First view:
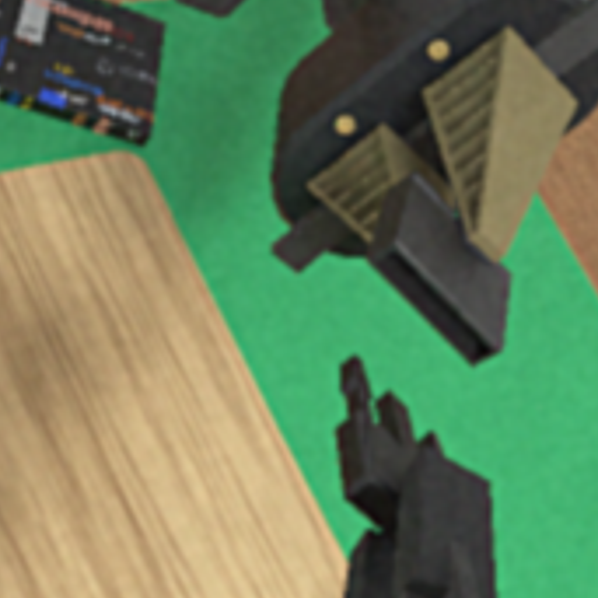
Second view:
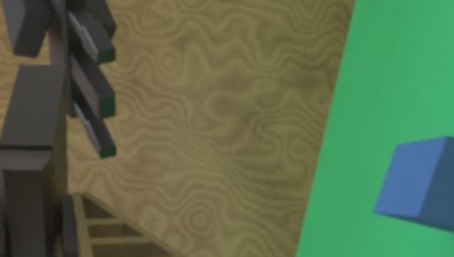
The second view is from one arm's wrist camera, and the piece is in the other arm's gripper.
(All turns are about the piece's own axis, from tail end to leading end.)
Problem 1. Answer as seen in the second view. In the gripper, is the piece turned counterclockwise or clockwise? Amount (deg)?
21° counterclockwise

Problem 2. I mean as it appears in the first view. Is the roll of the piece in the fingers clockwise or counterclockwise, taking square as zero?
Clockwise
